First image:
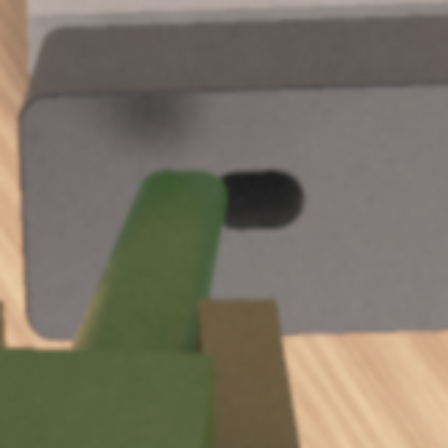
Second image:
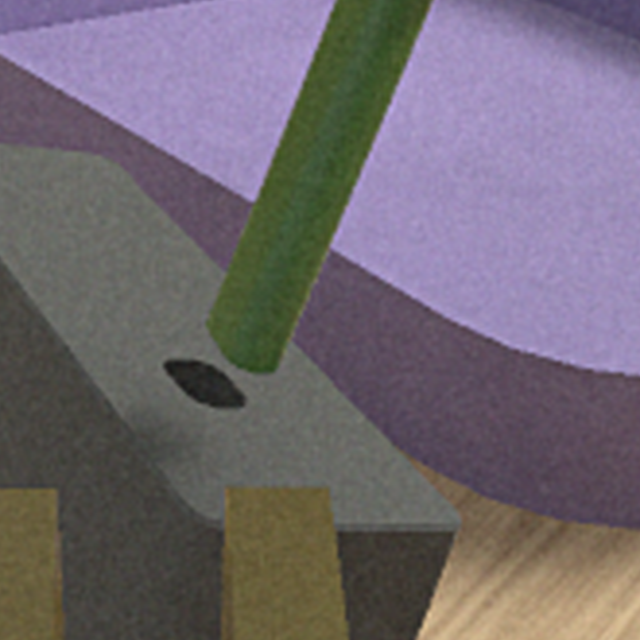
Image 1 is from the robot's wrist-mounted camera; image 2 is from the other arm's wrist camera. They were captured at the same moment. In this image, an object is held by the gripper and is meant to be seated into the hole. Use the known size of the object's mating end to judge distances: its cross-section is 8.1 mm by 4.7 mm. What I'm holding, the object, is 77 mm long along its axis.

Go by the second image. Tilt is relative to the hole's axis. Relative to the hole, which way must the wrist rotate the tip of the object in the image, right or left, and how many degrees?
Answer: Right, 5.1 degrees
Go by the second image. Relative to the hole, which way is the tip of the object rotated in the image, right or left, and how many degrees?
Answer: Left, 5.1 degrees
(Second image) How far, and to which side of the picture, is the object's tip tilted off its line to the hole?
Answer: 5.1° to the left
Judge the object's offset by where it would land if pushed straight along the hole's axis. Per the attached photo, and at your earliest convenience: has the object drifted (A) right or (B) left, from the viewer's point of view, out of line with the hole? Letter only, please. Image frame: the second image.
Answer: A
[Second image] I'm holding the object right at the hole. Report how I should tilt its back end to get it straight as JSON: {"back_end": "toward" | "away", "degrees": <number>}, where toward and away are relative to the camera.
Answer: {"back_end": "away", "degrees": 5.9}
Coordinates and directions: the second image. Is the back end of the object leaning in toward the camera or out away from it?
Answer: toward
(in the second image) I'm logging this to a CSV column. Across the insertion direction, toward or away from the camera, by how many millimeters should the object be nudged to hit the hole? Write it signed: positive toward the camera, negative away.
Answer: -8
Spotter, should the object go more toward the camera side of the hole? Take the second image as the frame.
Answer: No
